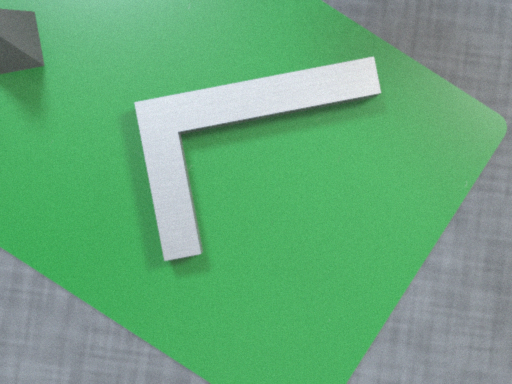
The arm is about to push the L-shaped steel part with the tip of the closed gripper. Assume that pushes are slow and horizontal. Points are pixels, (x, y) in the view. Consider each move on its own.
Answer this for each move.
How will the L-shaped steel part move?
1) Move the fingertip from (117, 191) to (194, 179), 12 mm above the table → It slides, and turns counterclockwise by about 5° (seen from above).
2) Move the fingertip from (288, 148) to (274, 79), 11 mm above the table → It slides, and turns counterclockwise by about 20° (seen from above).
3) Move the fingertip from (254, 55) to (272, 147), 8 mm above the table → It slides, and turns clockwise by about 25° (seen from above).
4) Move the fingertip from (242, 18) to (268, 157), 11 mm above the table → It slides, and turns clockwise by about 25° (seen from above).
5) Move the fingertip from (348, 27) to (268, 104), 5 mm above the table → It slides, and turns clockwise by about 10° (seen from above).
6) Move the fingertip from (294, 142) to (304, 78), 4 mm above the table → It slides, and turns counterclockwise by about 20° (seen from above).
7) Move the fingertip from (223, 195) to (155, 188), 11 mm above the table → It slides, and turns clockwise by about 15° (seen from above).
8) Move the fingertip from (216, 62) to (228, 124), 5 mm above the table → It slides along with almost no turn.
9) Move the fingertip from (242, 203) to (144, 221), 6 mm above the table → It slides, and turns clockwise by about 15° (seen from above).
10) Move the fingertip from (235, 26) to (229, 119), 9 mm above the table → It slides along with almost no turn.
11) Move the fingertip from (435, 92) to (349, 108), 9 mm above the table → It slides along with almost no turn.
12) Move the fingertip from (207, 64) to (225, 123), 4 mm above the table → It slides along with almost no turn.
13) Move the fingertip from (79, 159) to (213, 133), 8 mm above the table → It slides along with almost no turn.
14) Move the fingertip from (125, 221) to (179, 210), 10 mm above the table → It slides, and turns counterclockwise by about 5° (seen from above).
